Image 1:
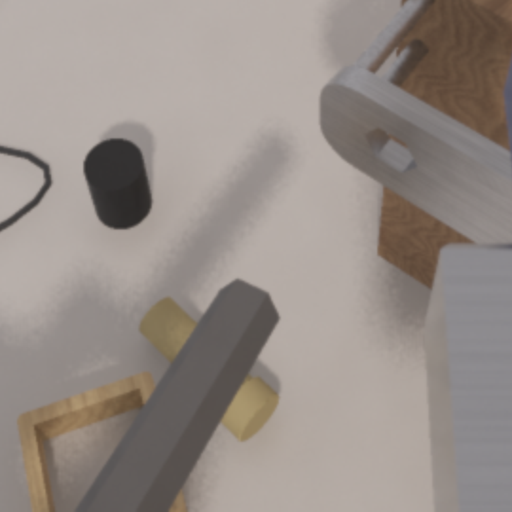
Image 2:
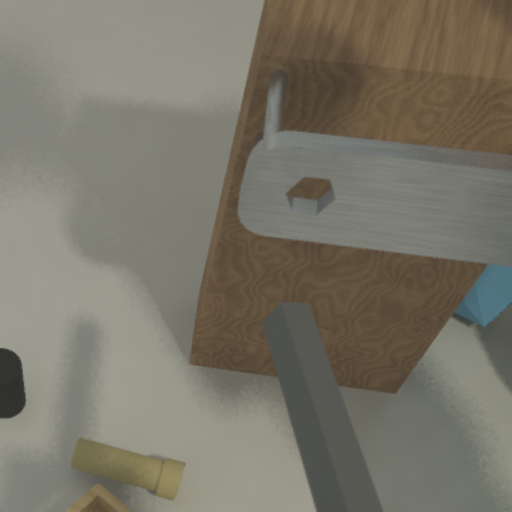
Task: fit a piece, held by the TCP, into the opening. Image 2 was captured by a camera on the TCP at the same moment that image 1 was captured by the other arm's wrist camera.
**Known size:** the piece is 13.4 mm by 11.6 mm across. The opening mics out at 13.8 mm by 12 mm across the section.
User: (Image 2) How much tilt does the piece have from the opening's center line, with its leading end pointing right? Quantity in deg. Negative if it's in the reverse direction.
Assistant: -13.5

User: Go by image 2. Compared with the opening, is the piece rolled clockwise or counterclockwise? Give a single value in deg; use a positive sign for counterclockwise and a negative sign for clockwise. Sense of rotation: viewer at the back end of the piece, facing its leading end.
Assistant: 0.0

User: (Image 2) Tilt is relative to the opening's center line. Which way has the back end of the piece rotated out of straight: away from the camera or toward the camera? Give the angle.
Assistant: Toward the camera, 12.4°

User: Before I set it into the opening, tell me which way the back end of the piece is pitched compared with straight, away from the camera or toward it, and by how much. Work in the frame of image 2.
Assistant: Toward the camera by 12.4°
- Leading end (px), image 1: [249, 303]
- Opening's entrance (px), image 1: [390, 150]
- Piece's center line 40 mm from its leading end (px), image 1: [142, 477]
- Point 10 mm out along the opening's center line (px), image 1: [364, 183]
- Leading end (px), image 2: [288, 322]
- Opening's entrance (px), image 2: [310, 196]
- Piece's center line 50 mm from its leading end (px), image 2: [334, 465]
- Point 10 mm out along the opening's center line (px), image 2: [308, 222]
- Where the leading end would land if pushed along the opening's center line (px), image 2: [298, 194]
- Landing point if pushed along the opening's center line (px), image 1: [377, 142]
